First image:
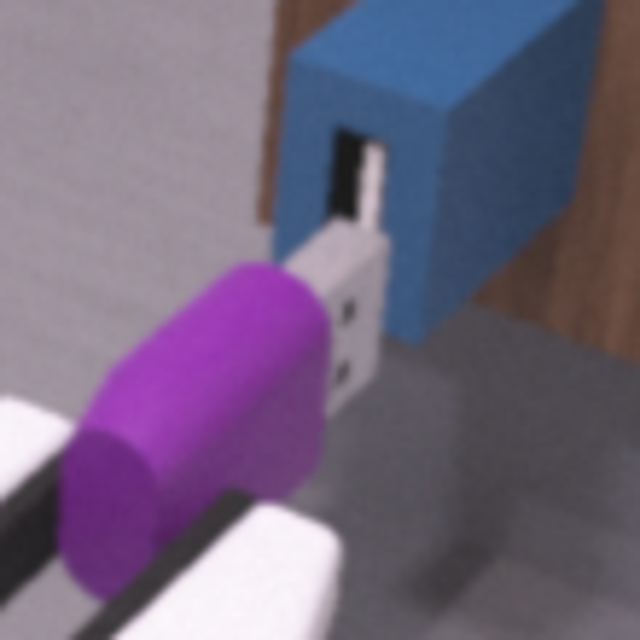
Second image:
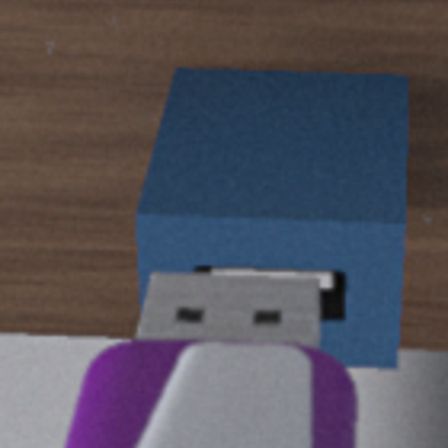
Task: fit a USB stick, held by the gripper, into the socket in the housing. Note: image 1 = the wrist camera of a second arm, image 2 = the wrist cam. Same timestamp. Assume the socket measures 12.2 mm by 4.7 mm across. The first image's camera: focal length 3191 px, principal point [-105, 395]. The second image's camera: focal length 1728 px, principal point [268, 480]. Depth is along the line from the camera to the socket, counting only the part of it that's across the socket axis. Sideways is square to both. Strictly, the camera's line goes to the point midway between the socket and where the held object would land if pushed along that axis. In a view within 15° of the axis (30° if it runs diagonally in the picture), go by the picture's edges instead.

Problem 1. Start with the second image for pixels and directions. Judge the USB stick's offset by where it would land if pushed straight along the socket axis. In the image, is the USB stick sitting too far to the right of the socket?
No
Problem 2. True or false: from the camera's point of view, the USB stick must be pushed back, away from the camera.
True
